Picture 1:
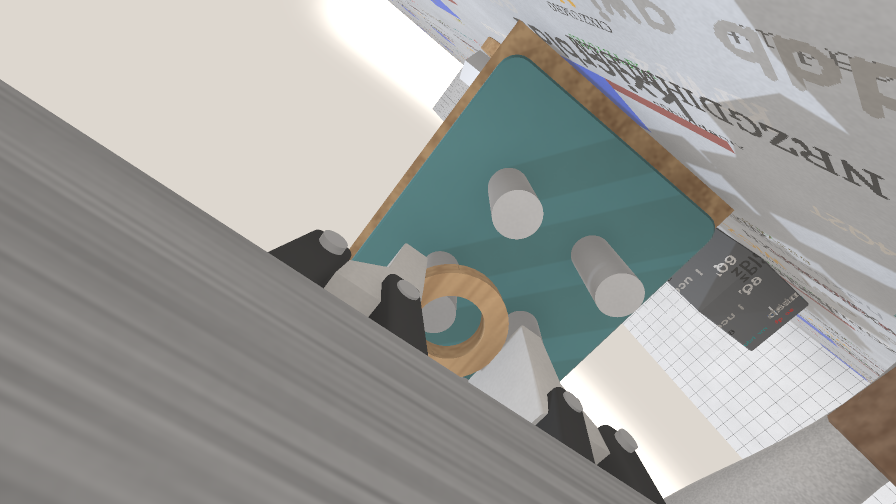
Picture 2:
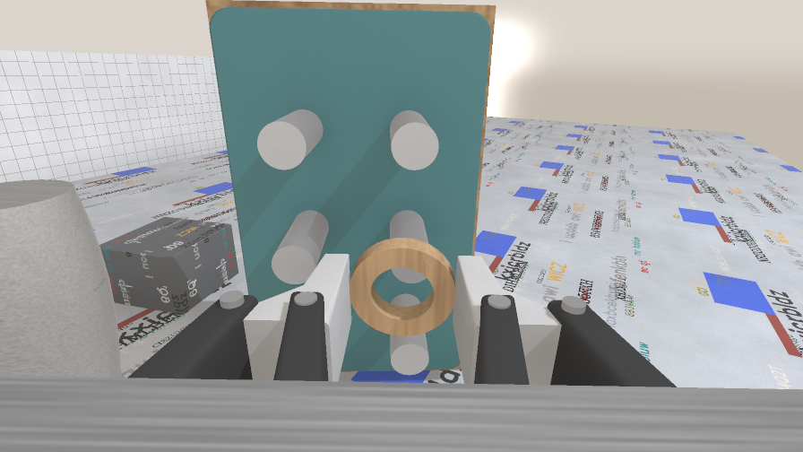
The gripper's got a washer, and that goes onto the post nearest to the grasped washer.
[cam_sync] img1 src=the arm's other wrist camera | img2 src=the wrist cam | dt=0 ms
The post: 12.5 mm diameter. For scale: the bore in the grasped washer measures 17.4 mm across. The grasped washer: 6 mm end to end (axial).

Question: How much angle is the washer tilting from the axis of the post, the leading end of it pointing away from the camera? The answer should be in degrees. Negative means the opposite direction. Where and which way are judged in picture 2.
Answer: -4
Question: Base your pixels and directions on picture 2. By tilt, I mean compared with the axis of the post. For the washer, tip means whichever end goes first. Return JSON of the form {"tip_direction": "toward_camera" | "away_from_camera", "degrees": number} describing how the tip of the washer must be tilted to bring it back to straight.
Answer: {"tip_direction": "away_from_camera", "degrees": 4}
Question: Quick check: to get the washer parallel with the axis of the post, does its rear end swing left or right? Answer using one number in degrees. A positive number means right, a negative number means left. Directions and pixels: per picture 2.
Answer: 6
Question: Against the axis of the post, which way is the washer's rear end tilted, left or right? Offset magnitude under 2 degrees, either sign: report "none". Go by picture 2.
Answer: left
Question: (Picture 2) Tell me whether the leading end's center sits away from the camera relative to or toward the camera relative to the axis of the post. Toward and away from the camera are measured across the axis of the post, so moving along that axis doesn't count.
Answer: away
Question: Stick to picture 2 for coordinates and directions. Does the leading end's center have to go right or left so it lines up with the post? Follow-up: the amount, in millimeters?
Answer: right, 3.1 mm
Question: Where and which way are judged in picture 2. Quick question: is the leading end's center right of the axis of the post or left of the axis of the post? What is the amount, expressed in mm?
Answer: left, 3.1 mm
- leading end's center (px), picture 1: (447, 316)
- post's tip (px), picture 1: (432, 312)
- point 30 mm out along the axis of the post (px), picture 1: (420, 382)
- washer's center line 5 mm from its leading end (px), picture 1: (449, 326)
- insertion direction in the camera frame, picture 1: [0.05, -0.35, 0.94]
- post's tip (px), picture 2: (412, 264)
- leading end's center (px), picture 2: (403, 282)
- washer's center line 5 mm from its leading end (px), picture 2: (402, 292)
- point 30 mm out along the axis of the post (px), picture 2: (420, 326)
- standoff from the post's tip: 4.0 mm
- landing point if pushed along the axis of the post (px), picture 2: (402, 275)
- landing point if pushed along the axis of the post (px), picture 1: (448, 309)
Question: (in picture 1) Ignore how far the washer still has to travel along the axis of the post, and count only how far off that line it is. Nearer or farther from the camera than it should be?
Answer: nearer
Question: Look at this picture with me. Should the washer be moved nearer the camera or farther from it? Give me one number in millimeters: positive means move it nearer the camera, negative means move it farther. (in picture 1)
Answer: -1.7 mm
